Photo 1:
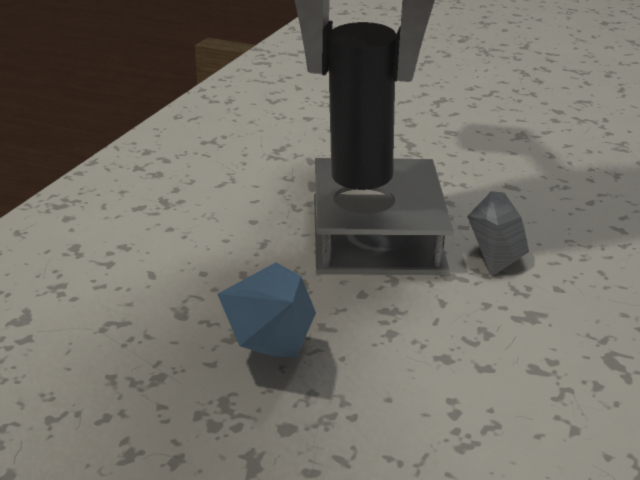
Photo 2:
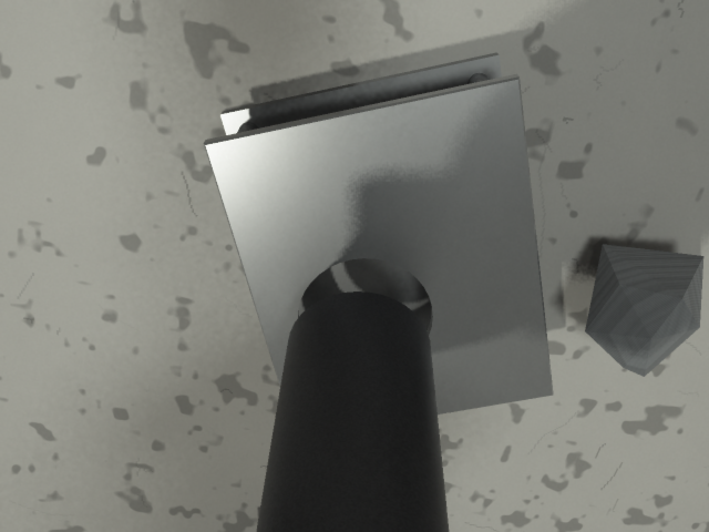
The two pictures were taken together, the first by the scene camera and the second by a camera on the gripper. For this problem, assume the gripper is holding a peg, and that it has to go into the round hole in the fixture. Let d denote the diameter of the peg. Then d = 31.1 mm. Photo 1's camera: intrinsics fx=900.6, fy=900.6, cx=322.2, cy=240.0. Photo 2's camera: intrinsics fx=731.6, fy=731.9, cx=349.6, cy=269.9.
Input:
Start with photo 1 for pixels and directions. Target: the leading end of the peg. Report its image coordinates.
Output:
[362, 173]
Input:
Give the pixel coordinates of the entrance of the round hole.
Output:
[364, 198]
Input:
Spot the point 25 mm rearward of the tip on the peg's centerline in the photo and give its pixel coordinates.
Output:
[362, 129]
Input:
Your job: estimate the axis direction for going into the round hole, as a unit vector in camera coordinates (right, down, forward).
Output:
[-0.02, 0.86, 0.51]
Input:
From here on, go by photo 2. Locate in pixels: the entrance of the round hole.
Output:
[365, 319]
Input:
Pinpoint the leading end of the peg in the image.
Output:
[359, 350]
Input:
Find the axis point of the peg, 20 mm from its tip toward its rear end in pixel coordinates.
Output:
[356, 415]
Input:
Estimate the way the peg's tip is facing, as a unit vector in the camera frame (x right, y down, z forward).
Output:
[0.03, -0.53, 0.84]
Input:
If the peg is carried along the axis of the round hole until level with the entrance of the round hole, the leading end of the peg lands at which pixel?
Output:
[358, 318]
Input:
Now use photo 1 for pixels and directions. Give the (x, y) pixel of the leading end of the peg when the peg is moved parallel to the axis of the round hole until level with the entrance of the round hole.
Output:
[361, 198]
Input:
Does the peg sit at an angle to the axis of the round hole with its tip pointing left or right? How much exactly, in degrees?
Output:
2 deg right
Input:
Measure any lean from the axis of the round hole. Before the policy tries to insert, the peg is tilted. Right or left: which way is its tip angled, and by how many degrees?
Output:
Right, 2 degrees
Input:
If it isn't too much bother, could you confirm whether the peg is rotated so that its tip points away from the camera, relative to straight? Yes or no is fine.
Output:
Yes
